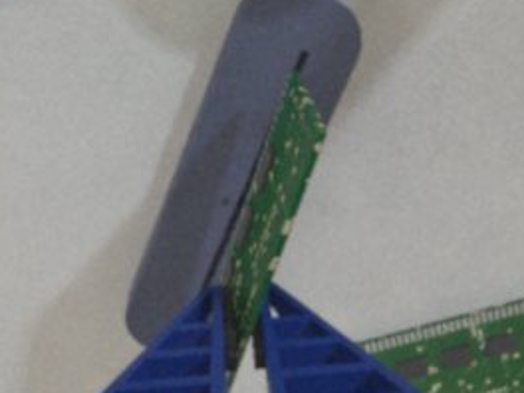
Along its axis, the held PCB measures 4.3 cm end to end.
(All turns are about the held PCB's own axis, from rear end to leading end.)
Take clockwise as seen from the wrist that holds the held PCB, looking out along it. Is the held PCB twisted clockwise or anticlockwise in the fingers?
Clockwise
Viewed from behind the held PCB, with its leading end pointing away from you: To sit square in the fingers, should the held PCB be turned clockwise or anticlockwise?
Anticlockwise
